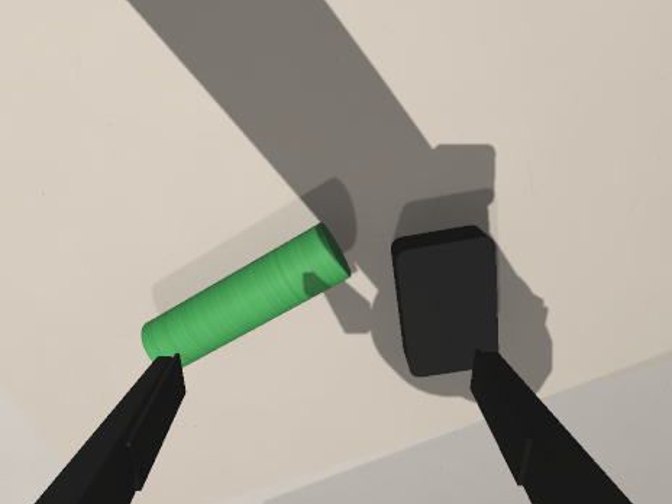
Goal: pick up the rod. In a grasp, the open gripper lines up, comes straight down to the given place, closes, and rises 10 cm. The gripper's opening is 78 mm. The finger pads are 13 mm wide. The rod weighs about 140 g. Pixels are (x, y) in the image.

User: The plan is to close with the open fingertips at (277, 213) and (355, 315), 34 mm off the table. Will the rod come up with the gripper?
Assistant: No
